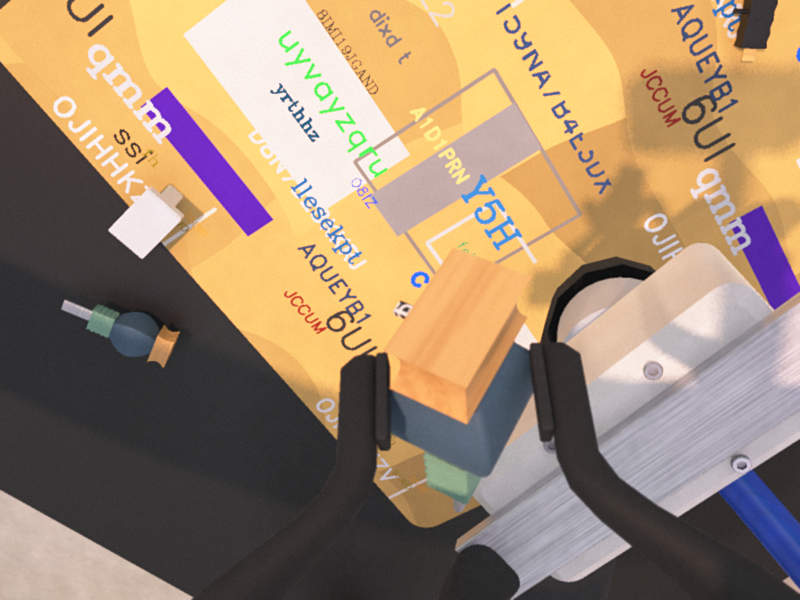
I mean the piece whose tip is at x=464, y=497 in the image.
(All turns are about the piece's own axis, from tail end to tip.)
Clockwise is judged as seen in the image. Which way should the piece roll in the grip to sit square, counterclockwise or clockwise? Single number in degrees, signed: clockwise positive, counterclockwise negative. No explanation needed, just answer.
-30.5
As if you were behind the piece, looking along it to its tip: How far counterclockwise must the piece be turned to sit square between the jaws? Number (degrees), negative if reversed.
30.5
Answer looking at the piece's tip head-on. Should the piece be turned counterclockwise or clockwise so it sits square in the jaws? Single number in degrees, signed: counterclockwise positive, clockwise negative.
-30.5
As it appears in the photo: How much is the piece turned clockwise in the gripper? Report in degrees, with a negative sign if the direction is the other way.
30.5
